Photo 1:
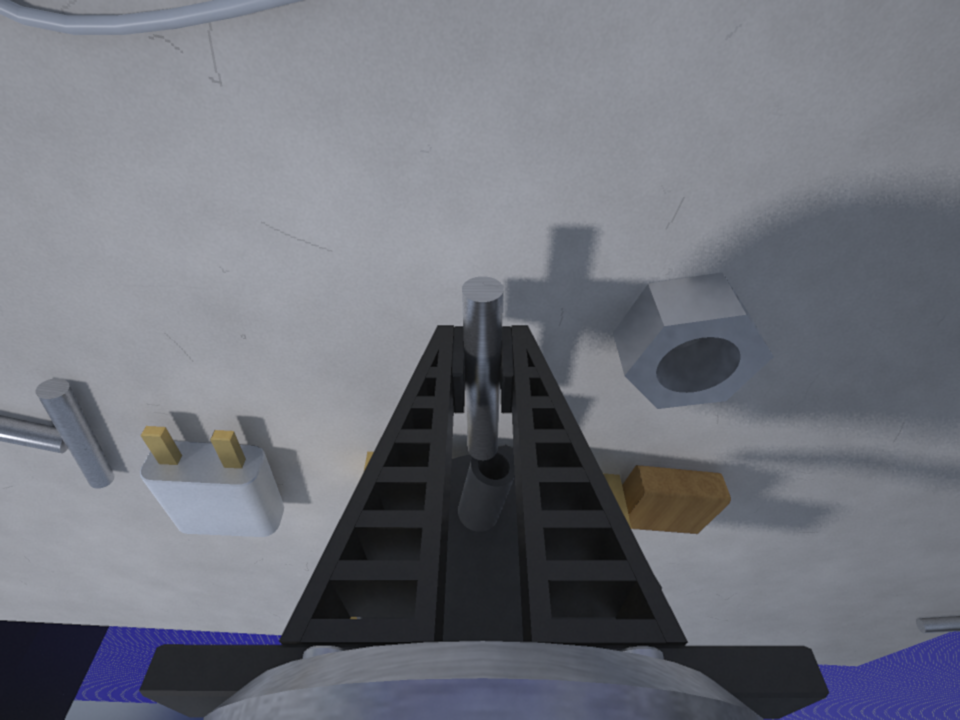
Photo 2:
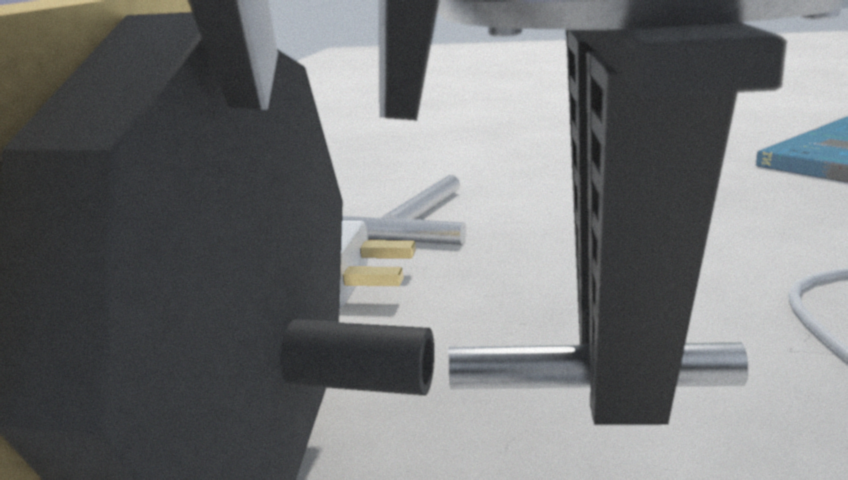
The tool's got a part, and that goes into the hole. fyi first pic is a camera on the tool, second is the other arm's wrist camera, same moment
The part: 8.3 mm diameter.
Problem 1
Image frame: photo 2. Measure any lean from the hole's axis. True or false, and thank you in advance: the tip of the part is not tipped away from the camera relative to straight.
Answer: True

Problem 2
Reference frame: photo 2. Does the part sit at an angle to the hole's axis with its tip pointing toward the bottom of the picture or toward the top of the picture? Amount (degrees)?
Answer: 5 deg down

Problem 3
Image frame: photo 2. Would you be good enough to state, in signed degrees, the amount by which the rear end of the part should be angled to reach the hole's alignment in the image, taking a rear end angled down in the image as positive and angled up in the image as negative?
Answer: +5°

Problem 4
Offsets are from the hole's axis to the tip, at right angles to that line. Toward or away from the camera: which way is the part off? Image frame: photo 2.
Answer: Away from the camera

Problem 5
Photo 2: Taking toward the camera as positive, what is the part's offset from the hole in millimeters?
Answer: -5 mm
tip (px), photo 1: [482, 447]
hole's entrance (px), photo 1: [493, 465]
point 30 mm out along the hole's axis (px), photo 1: [516, 396]
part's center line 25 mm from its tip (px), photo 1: [482, 387]
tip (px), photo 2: [449, 368]
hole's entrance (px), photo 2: [427, 361]
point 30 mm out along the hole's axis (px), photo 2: [589, 372]
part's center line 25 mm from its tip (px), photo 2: [579, 366]
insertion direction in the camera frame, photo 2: [-0.97, -0.03, 0.25]
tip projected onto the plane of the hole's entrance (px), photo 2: [432, 366]
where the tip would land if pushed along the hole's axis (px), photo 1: [480, 454]

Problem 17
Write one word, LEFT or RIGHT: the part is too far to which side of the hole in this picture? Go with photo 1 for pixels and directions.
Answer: LEFT

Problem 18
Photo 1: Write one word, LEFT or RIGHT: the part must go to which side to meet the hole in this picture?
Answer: RIGHT
